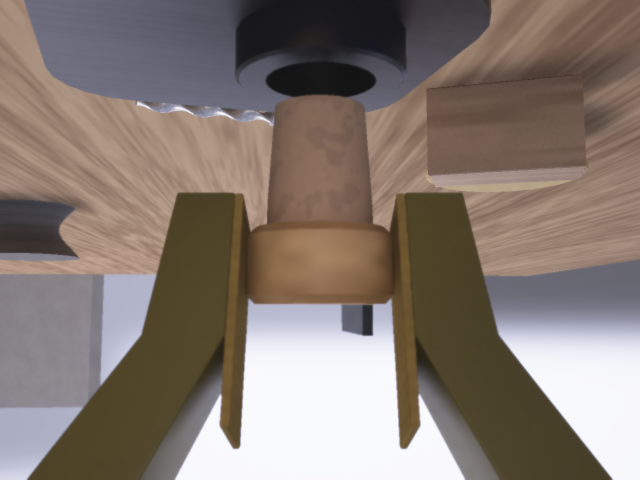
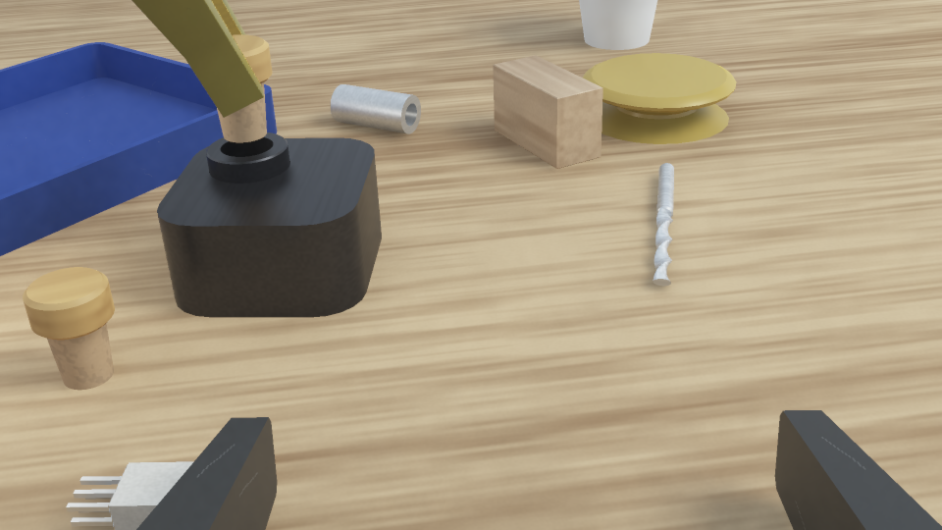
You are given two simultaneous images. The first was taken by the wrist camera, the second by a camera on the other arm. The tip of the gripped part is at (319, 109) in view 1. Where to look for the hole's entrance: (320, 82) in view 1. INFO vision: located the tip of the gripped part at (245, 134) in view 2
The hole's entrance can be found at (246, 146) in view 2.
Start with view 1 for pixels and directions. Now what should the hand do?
It's lined up and straight, so guide it straight in.
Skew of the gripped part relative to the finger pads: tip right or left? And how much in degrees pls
left, 0.1°
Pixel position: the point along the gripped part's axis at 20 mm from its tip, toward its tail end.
(319, 275)
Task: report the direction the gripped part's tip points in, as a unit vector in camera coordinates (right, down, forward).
[0.00, -0.99, 0.10]
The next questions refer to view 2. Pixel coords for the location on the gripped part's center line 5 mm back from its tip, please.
(242, 115)
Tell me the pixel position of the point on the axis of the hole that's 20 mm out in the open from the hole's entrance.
(235, 70)
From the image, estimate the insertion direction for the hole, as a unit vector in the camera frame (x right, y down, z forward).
[0.03, 0.87, 0.49]
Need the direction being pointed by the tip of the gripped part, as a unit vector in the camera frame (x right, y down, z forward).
[0.03, 0.87, 0.49]
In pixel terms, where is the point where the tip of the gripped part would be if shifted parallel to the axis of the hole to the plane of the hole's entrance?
(247, 146)
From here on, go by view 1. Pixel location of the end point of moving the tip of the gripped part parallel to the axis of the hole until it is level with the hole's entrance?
(319, 82)
